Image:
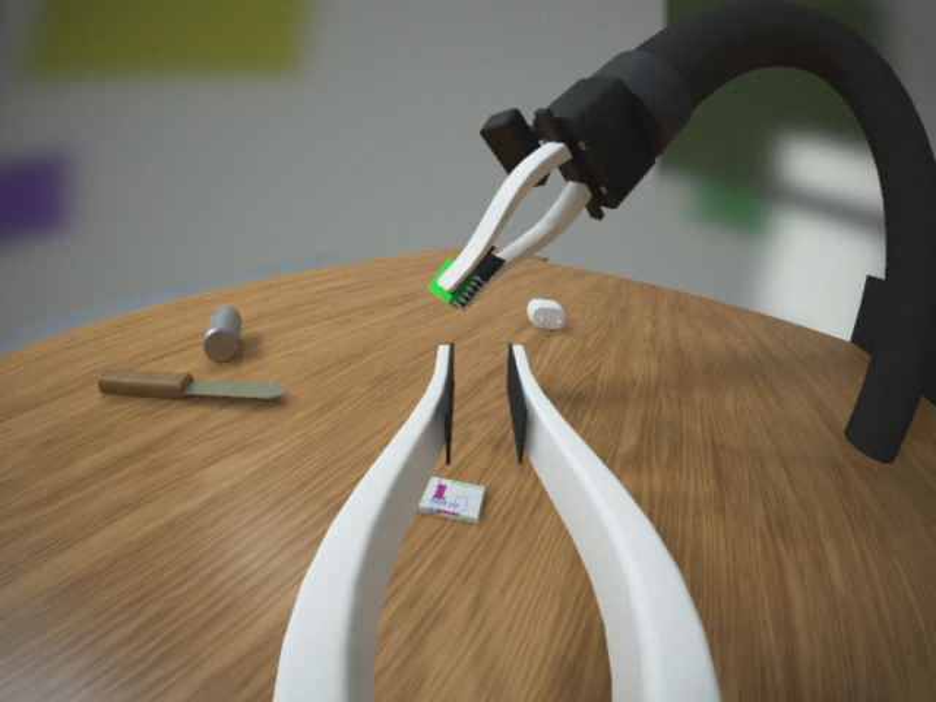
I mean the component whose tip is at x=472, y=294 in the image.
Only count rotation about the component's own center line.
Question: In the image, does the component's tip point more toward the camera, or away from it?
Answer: Toward

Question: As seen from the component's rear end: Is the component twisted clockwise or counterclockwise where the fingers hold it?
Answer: Clockwise

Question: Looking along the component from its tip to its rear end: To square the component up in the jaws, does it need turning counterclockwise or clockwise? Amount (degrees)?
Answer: Clockwise, 9°

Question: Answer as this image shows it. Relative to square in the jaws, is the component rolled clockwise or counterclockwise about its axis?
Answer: Counterclockwise

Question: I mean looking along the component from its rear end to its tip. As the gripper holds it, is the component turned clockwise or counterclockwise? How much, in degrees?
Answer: Clockwise, 9°
